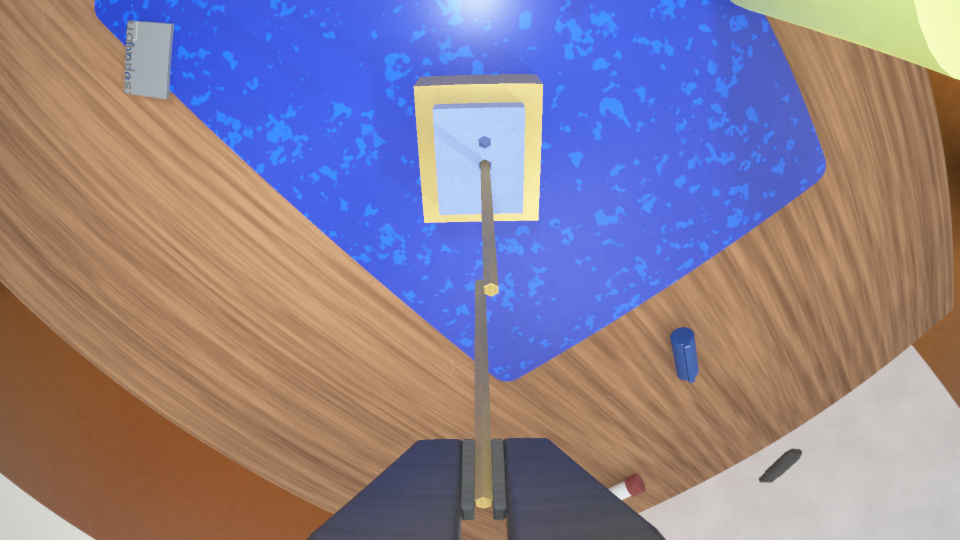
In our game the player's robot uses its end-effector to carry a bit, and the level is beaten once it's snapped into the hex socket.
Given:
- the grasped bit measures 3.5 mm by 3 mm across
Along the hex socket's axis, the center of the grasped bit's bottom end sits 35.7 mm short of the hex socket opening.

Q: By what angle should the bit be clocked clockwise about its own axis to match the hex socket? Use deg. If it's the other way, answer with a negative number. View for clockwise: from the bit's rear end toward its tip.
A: 0

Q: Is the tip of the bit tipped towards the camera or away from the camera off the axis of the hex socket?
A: away

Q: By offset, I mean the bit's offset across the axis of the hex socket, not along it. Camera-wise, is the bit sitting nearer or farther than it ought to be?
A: farther

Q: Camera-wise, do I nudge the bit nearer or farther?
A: nearer

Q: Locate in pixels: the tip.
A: (480, 283)

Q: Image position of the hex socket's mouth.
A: (484, 142)

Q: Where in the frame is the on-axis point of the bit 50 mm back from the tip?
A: (482, 406)

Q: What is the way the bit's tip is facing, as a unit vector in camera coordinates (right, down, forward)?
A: [0.00, -0.47, 0.88]

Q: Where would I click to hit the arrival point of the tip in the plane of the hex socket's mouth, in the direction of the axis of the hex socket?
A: (479, 225)
